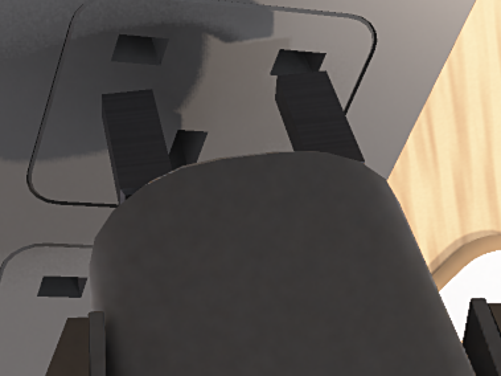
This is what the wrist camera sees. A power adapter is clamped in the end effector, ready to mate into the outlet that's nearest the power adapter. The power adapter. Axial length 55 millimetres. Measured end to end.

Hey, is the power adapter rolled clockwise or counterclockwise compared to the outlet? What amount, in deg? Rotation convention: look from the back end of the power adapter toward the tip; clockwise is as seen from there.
counterclockwise, 15°

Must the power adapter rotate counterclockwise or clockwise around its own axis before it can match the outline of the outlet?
clockwise

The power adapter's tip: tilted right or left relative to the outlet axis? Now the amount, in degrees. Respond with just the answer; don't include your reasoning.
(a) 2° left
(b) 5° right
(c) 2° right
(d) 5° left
c

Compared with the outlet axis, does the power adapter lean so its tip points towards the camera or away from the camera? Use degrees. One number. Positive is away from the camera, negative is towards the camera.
-1

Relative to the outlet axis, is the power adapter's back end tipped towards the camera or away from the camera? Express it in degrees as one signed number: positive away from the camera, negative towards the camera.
1

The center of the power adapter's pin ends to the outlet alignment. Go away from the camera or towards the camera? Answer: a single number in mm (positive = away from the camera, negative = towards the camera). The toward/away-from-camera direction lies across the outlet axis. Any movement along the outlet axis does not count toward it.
-0.1
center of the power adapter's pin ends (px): (210, 145)
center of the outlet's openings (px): (199, 112)
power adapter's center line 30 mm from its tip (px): (268, 345)
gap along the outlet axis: 6.1 mm
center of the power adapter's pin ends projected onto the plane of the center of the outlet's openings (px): (199, 113)
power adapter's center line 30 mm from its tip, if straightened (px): (277, 339)
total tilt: 2°
